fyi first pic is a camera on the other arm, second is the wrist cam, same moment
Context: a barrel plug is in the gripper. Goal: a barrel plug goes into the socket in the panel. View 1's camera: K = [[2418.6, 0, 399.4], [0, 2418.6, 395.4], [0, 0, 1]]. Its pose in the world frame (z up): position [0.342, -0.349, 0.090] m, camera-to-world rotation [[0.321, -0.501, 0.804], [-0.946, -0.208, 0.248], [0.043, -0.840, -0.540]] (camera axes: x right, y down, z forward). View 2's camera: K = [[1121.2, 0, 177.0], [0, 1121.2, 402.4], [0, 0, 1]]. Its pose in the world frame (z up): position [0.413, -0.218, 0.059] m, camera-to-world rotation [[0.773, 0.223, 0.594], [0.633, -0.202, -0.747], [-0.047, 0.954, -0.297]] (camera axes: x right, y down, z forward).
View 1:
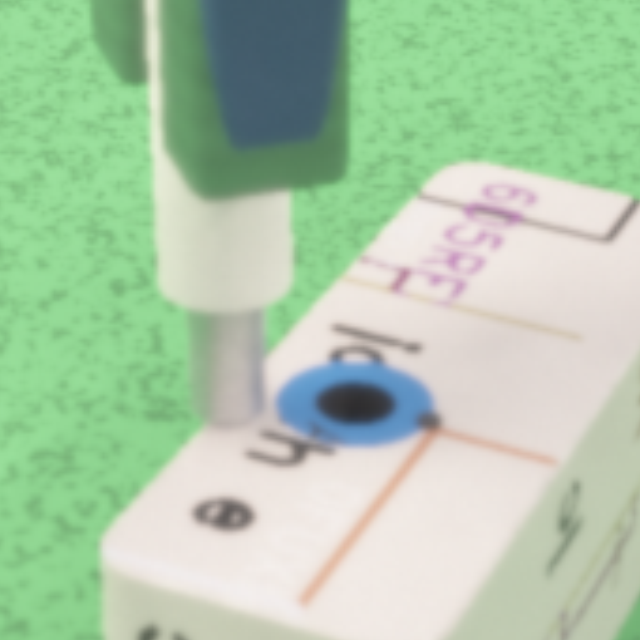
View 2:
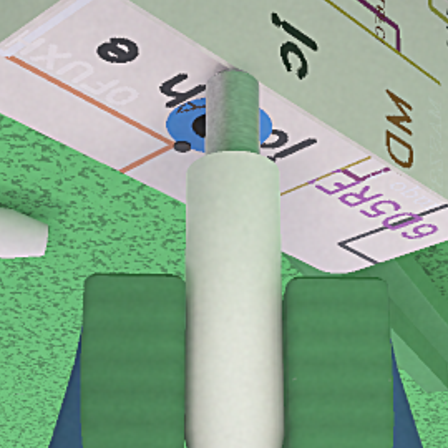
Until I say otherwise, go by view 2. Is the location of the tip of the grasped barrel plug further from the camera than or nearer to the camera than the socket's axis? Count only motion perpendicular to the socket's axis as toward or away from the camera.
nearer

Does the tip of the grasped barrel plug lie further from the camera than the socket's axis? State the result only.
no

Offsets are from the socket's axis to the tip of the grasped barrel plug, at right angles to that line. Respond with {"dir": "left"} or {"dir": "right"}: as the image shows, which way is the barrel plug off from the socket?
{"dir": "right"}

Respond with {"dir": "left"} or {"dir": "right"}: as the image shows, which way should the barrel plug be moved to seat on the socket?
{"dir": "left"}

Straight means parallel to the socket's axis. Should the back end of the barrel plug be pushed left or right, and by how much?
Left, 2°

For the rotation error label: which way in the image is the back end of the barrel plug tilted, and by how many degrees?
Right, 2°
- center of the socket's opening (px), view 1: [355, 403]
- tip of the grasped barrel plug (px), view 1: [228, 414]
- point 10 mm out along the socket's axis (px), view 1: [360, 285]
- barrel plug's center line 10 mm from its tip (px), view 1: [225, 292]
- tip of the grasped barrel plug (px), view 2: [232, 79]
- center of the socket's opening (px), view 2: [219, 126]
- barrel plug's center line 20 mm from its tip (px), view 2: [233, 257]
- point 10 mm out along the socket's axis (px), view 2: [215, 208]
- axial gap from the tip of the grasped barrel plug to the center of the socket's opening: 0.2 mm
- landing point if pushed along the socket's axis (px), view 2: [232, 77]
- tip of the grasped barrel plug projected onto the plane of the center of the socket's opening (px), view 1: [228, 416]
